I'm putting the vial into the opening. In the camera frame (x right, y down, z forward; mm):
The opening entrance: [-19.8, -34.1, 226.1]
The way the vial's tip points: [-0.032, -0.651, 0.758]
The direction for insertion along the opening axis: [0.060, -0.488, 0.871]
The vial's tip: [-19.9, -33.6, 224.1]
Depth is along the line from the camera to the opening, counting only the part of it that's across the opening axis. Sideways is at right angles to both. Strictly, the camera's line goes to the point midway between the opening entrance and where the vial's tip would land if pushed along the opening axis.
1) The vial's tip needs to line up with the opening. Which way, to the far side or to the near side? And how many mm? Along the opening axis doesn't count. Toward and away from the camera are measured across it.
0.5 mm to the far side
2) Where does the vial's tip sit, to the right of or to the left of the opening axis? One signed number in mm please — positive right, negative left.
-0.2
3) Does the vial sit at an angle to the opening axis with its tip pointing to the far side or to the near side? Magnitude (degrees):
9° to the near side
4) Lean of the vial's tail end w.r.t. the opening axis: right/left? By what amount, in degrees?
9° right
